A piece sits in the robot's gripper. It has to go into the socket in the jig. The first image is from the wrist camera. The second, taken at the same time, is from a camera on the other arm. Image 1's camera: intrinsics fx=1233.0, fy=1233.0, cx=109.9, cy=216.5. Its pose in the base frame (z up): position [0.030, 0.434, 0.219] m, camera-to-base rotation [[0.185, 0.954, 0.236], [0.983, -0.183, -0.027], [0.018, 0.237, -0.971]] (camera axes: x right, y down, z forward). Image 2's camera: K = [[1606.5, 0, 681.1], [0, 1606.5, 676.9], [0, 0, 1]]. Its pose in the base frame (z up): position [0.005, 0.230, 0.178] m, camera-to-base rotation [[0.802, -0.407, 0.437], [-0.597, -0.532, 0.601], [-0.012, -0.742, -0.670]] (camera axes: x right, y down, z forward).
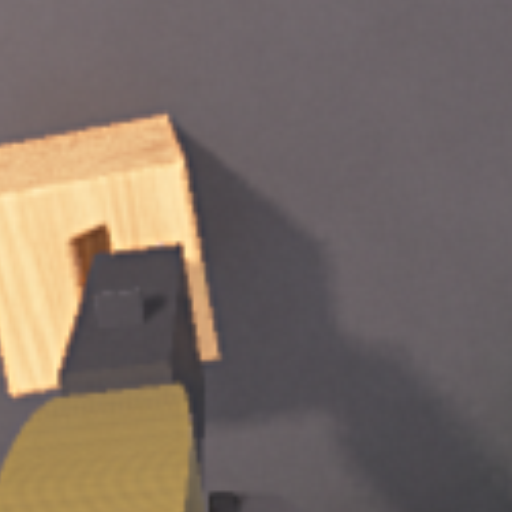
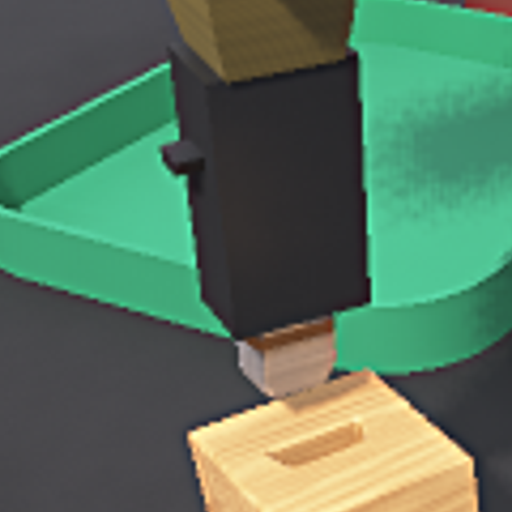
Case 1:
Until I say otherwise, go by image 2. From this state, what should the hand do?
Tilt the piece's tail end 5 degrees left and 5 degrees away from the camera, pivoting on its tip. Move the piece 2.2 mm right and 8.2 mm towards the camera. Then push it straight in.
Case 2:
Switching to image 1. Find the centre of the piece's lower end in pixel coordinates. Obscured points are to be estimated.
[156, 283]
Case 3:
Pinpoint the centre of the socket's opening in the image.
[97, 276]
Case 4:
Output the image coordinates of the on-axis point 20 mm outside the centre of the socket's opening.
[98, 319]
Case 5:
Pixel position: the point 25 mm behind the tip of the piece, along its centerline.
[145, 353]
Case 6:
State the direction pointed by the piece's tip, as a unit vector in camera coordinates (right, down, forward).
[0.09, -0.30, 0.95]
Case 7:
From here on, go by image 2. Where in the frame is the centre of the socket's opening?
[321, 442]
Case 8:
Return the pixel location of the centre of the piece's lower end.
[294, 384]
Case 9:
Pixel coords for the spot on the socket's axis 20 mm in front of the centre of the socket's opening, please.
[298, 324]
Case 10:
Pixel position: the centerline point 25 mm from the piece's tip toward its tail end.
[281, 237]
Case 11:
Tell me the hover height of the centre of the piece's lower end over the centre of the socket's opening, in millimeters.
5.6
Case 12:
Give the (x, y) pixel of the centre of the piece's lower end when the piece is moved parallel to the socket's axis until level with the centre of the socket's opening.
[301, 416]
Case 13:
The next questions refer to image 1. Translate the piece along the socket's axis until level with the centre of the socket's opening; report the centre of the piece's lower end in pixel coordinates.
[154, 272]
